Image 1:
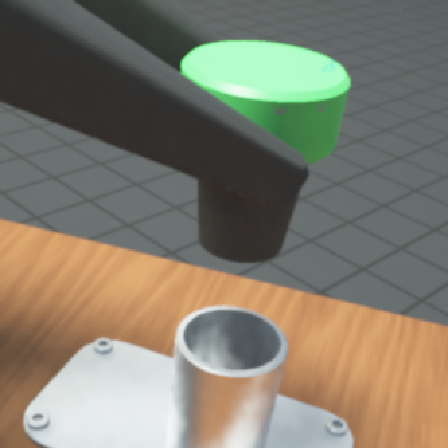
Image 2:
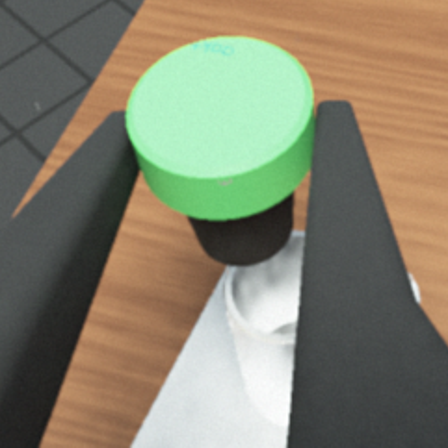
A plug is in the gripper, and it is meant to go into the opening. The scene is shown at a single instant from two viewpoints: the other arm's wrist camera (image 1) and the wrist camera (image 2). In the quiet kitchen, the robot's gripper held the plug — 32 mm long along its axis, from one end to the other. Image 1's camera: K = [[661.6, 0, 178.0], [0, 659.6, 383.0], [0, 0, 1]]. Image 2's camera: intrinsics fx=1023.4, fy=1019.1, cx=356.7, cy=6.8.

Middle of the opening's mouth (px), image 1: (232, 338)
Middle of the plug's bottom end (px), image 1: (240, 240)
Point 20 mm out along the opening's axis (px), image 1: (245, 253)
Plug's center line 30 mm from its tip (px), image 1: (264, 76)
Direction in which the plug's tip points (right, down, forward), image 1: [-0.07, 0.74, 0.67]
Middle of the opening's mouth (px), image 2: (287, 283)
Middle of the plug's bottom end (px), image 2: (245, 224)
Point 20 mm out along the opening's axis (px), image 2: (276, 218)
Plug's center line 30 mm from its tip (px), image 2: (220, 106)
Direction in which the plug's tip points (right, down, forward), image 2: [0.05, 0.72, 0.69]
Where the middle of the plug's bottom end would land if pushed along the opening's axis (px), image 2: (258, 288)
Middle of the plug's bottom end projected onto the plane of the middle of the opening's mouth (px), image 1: (227, 322)
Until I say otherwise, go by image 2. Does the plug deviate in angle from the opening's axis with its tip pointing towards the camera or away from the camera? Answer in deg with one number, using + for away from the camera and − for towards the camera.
0
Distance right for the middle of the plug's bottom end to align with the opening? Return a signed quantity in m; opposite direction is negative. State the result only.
0.005
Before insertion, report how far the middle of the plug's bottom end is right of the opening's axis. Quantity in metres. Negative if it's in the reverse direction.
-0.005
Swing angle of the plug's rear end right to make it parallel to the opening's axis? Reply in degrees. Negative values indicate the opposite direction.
0
